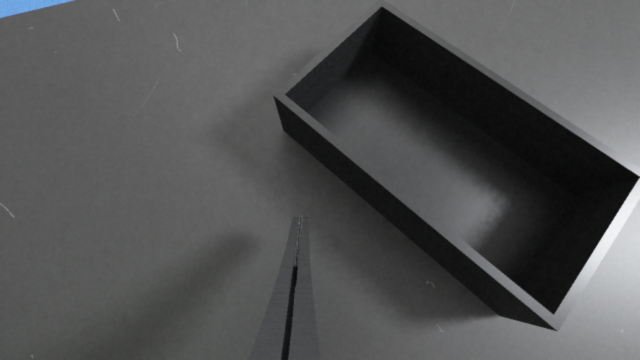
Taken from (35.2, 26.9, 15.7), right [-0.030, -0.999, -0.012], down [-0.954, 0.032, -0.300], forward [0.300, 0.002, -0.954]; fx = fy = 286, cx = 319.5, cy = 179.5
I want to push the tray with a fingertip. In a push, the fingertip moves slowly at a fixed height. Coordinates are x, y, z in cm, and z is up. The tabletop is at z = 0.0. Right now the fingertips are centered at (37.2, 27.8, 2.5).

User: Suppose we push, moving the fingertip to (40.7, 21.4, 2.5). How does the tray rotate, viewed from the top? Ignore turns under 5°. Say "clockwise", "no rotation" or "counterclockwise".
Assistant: no rotation

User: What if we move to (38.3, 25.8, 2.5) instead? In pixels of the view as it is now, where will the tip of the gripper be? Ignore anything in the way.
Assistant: (342, 198)

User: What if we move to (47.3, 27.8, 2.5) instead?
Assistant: (299, 46)

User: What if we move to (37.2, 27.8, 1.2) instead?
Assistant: (303, 229)

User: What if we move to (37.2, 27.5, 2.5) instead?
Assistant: (307, 224)
